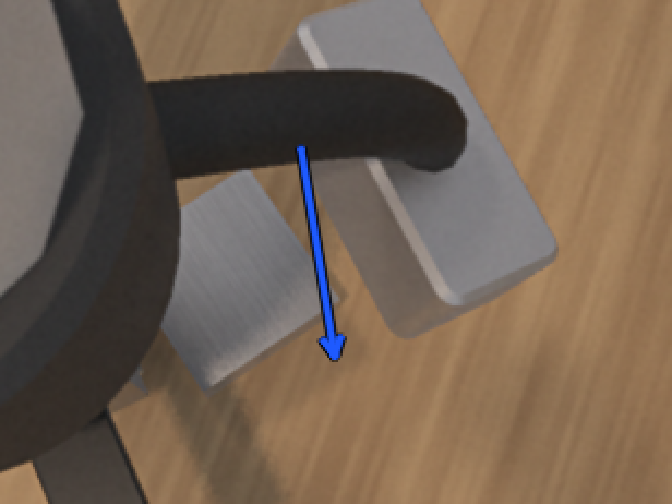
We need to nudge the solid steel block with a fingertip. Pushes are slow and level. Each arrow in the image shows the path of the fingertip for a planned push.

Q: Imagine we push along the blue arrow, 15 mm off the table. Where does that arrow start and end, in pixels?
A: From (301, 148) to (334, 356)

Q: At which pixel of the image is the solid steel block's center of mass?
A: (227, 283)

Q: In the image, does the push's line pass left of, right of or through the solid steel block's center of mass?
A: Right of it

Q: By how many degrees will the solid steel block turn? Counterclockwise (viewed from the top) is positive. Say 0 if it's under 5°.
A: -21
